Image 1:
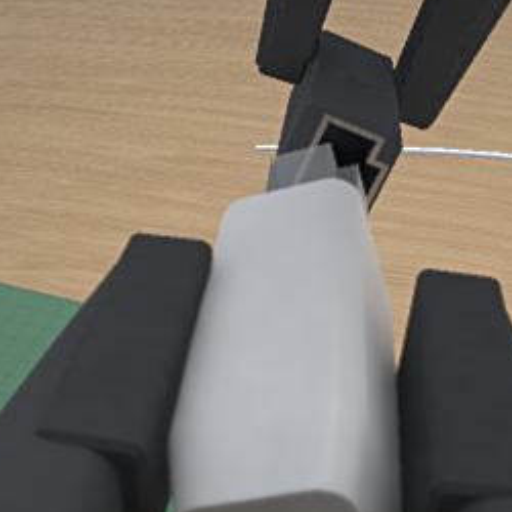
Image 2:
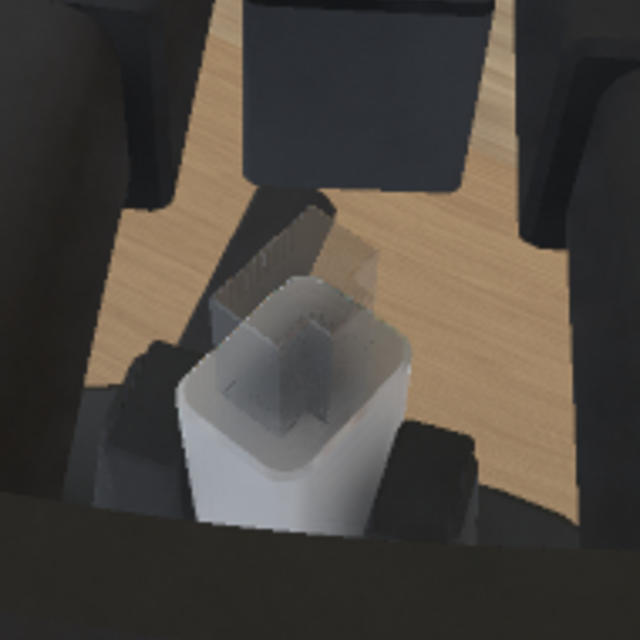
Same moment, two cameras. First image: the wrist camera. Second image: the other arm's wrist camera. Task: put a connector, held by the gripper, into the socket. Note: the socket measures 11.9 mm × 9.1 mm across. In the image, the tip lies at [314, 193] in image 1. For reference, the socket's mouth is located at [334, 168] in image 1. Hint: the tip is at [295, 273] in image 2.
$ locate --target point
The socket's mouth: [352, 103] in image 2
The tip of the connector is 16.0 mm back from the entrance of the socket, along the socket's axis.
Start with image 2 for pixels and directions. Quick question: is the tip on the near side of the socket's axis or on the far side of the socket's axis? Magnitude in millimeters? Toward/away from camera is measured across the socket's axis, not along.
near side, 3.3 mm

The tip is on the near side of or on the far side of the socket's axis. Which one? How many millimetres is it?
near side, 3.3 mm

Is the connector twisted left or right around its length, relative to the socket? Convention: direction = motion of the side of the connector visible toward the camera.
left

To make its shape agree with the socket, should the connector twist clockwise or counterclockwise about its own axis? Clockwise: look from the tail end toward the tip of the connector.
clockwise

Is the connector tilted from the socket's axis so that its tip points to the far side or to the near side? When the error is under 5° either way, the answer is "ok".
ok

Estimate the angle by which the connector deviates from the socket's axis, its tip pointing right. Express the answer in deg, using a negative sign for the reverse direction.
-1
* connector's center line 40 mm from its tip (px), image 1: [297, 449]
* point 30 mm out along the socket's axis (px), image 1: [325, 293]
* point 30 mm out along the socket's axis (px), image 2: [332, 335]
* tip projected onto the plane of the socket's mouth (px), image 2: [301, 137]
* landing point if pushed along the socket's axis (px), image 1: [320, 139]
